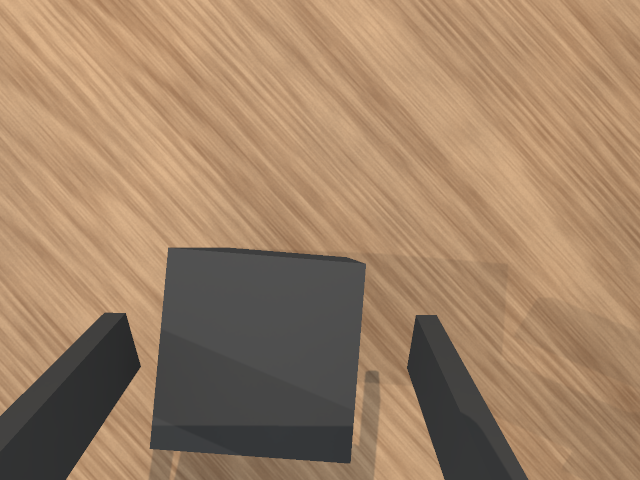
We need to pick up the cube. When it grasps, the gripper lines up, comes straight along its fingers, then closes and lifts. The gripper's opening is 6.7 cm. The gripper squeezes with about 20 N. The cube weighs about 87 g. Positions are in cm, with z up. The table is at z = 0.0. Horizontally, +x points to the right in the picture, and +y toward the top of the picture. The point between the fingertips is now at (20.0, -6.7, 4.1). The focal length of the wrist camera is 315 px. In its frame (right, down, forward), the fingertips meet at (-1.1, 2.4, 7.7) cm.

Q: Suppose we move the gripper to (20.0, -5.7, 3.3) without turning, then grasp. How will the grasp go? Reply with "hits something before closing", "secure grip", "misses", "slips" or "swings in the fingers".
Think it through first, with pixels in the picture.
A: Open fingertips: (154, 289) and (402, 292)
Their height above the table: 3.3 cm
Way in: clear.
The fingers overlap it by 1.8 cm from their tips.
Width at the pads: 4.7 cm
Once gripped, the pads press on it head-on.
Weight: about 87 g
Center of mass: (272, 329)
The pads can hold that.
Answer: secure grip

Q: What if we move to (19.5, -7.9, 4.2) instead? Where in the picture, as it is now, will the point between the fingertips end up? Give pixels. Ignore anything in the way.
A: (252, 387)

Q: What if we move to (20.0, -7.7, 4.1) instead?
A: (273, 379)
